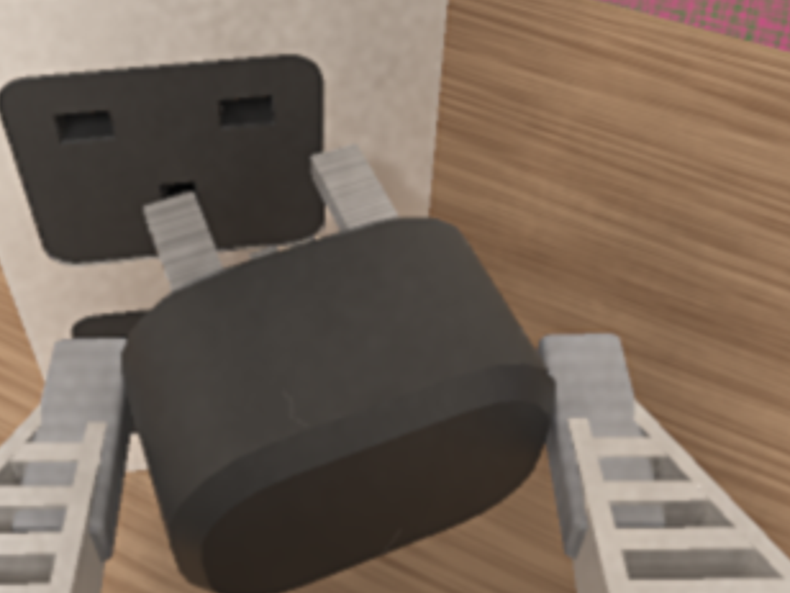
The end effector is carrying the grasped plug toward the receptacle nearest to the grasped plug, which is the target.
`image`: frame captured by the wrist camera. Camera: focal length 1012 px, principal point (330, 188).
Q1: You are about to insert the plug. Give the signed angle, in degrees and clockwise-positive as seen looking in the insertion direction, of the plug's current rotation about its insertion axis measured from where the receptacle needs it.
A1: -2°
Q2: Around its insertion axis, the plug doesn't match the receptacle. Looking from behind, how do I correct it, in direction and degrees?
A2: Clockwise by 2°
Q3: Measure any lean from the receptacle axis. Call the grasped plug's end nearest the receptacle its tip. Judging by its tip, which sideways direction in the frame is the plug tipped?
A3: Left
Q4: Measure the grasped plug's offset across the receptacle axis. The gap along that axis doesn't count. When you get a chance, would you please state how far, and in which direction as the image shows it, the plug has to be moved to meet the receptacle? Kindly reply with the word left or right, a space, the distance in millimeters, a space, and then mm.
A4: left 11 mm
